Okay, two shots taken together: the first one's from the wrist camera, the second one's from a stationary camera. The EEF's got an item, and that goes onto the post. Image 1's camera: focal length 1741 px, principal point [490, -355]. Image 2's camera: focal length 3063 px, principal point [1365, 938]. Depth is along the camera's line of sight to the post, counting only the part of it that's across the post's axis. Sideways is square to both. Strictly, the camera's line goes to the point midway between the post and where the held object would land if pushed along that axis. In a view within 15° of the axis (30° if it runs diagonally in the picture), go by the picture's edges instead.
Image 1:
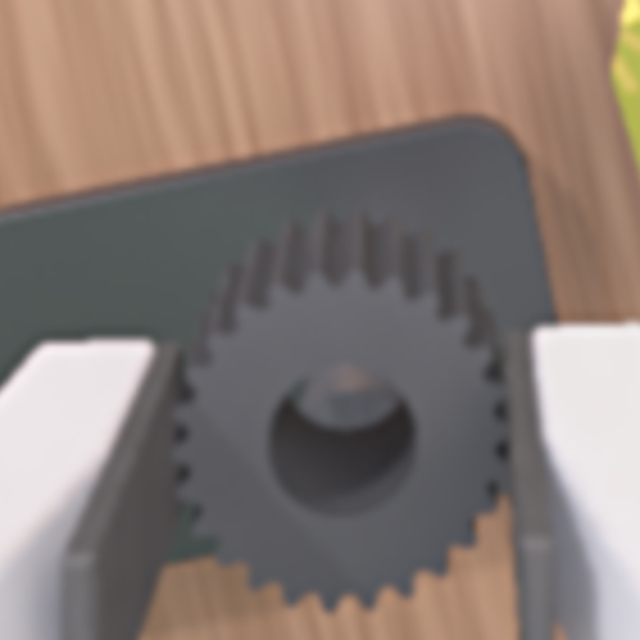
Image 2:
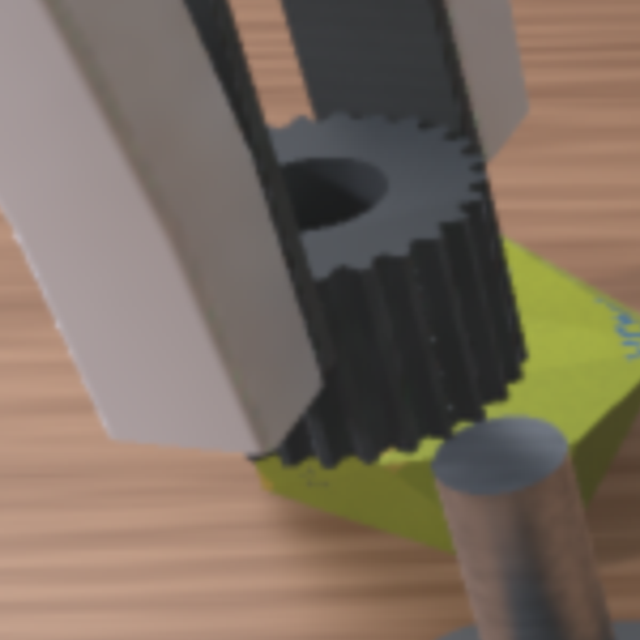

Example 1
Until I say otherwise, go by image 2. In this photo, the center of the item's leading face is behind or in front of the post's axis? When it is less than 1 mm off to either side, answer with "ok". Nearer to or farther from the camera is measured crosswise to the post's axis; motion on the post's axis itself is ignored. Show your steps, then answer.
Image 2: leading end at [359, 375], post at [499, 454]
Image 1: leading end at [347, 360], post at [353, 449]
Let g be the gap along the axis, d the offset away from image 2's camera, and s the offset to the right in image 2
s ≈ -8.7 mm
In image 2 it looks 8.1 mm out along the axis: 0.83 g + 0.55 d + 0.01 s = 8.1
In image 1 it looks -6.8 mm out along the axis: 0.41 g - 0.6 d + 0.69 s = -6.8
Solving: g = 6.2 mm, d = 5.6 mm
Final answer: behind
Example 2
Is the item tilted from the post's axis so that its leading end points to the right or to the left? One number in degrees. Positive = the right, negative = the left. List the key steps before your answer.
Leading end at [359, 375]
10 mm back along its center line: [328, 262]
If it were straight, that would be at [325, 264]
The difference has a component of 3.1 px to the right
At about 13.67 px/mm, that's 3.1 / 13.67 = 0.2 mm
Its rear end leans asin(0.2 / 10) = 1° that way, so its leading end points to the left
Final answer: -1
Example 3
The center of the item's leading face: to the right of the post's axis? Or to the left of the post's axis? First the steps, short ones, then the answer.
Leading end at [359, 375], post at [499, 454]
Gap along the axis ≈ 6.2 mm
Pushed straight on, it lands at [378, 441]
Its miss has a component of 113.0 px to the left
Scale that way ≈ 13.02 px/mm
Offset = 113.0 / 13.02 = 8.7 mm
Final answer: left
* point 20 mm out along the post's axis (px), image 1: [337, 565]
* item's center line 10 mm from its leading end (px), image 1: [344, 410]
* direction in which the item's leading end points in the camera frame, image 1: [-0.06, 0.01, 1.00]
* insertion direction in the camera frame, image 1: [-0.02, 0.01, 1.00]
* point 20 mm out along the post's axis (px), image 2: [440, 233]
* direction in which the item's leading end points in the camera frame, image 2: [0.01, 0.74, 0.67]
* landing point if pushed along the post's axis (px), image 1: [351, 332]
